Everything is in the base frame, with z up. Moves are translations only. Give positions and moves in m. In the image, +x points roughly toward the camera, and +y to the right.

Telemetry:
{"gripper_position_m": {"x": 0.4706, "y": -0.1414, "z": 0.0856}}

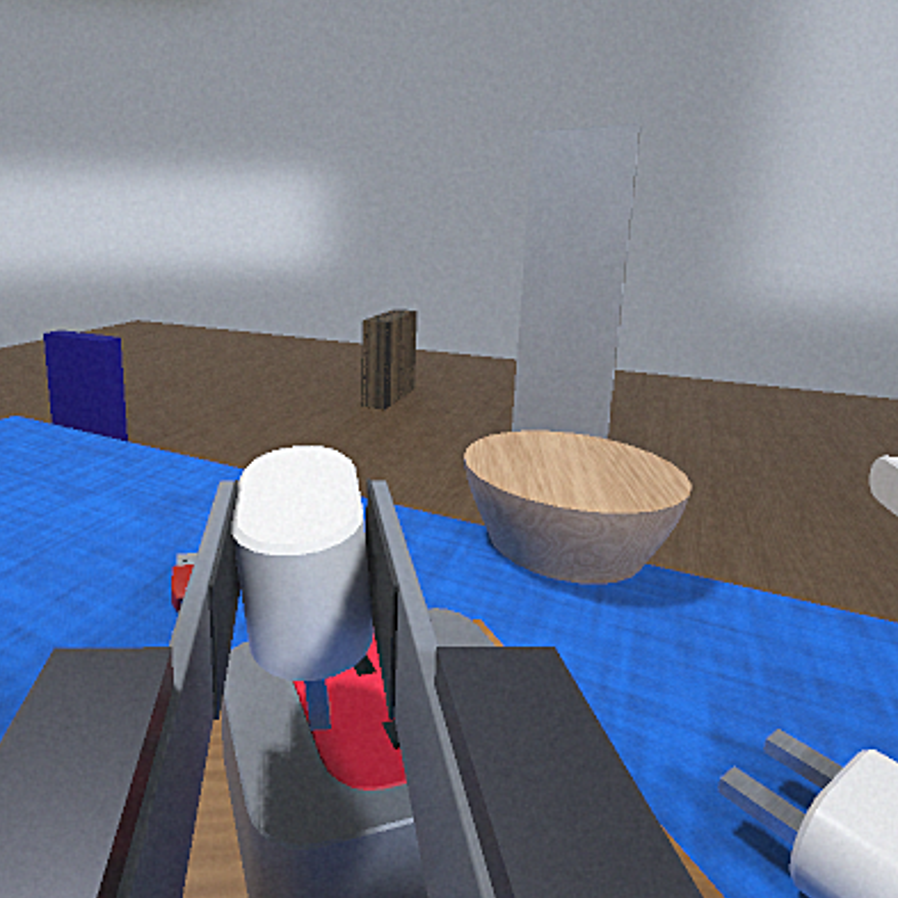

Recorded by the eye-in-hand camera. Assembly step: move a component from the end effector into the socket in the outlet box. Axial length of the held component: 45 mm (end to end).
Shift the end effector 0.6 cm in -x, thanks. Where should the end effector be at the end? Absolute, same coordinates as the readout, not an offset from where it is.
{"x": 0.4646, "y": -0.1414, "z": 0.0856}
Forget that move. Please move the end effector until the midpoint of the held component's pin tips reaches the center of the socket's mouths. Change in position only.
{"x": -0.0095, "y": 0.0144, "z": -0.0137}
